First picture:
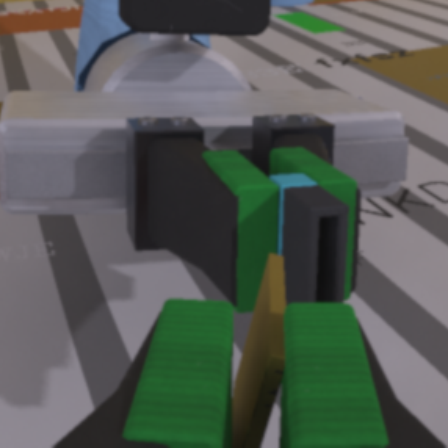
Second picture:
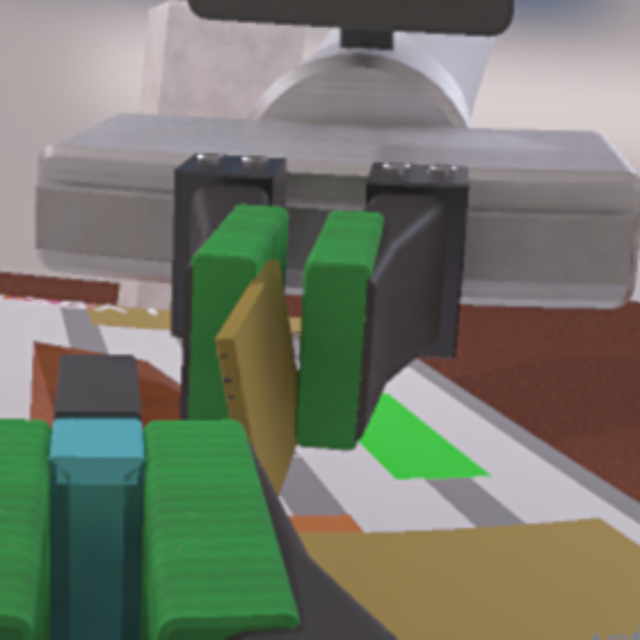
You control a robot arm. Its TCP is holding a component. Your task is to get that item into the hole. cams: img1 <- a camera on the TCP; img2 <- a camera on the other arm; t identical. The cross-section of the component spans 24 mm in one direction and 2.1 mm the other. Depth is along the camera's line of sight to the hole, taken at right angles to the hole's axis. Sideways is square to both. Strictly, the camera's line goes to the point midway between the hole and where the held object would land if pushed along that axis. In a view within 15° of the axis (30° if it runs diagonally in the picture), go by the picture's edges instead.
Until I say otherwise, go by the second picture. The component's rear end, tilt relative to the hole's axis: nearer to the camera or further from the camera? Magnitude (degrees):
3 degrees further
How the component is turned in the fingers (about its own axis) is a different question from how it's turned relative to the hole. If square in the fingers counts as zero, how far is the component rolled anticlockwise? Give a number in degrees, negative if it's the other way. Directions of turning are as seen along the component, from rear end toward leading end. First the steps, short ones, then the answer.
Across its leading end, its midline runs from (232, 438) to (251, 436)
Square in the fingers, that would run from (232, 436) to (251, 438)
So it's rolled about 12° clockwise
Final answer: -12
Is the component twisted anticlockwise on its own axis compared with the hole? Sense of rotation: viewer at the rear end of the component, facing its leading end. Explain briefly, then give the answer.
Across its leading end, its midline runs from (232, 438) to (251, 436)
Matched to the hole, that would run from (232, 436) to (251, 438)
So it's rolled about 12° clockwise
Final answer: No
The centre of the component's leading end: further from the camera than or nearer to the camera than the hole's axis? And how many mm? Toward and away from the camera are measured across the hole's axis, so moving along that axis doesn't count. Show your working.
The second picture: leading end at (242, 437), hole at (96, 483)
The first picture: leading end at (257, 321), hole at (326, 284)
Let g be the gap along the axis, d the offset away from the second picture's camera, and s the offset to the right in the second picture
s ≈ 15.7 mm
In the second picture it looks 5.1 mm out along the axis: 0.48 g - 0.87 d + 0.13 s = 5.1
In the first picture it looks -3.2 mm out along the axis: 0.54 g + 0.53 d - 0.65 s = -3.2
Solving: g = 10.7 mm, d = 2.4 mm
Final answer: 2.4 mm further
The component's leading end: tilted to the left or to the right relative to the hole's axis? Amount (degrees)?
18 degrees left
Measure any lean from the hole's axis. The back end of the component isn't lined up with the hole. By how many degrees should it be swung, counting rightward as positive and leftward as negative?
-18°
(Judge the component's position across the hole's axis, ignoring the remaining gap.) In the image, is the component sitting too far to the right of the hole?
Yes
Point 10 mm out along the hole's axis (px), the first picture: (349, 307)
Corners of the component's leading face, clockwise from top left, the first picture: (269, 252), (283, 255), (246, 384), (234, 381)
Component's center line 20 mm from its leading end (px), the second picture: (271, 373)
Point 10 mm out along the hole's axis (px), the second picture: (97, 440)
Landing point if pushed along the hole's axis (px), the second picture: (254, 482)
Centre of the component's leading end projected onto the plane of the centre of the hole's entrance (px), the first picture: (239, 294)
